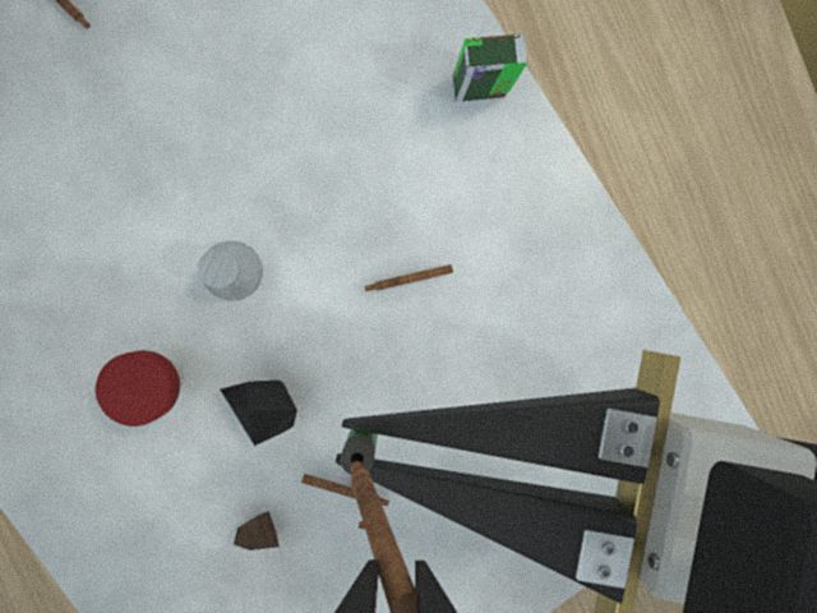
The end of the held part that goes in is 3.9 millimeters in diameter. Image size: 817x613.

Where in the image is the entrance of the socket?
(357, 459)

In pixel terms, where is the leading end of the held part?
(356, 467)

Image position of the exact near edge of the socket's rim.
(358, 452)

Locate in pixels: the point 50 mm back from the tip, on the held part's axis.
(395, 578)

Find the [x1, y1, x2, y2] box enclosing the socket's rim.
[350, 452, 363, 465]

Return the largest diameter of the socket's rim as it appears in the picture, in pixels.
13 px

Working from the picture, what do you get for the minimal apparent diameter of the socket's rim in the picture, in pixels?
13 px

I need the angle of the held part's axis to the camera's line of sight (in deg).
28°

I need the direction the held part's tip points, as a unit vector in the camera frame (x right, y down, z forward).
[-0.27, -0.12, 0.96]

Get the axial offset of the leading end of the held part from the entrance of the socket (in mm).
3.5 mm

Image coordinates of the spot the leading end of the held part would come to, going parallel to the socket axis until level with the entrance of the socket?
(357, 462)

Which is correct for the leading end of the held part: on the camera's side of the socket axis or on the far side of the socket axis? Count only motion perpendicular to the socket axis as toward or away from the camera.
far side

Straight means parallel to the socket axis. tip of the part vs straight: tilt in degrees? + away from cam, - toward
-2°

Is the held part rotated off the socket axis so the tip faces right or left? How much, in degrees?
left, 16°

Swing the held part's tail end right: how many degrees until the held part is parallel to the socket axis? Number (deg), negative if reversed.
-16

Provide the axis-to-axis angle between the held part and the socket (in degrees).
16°
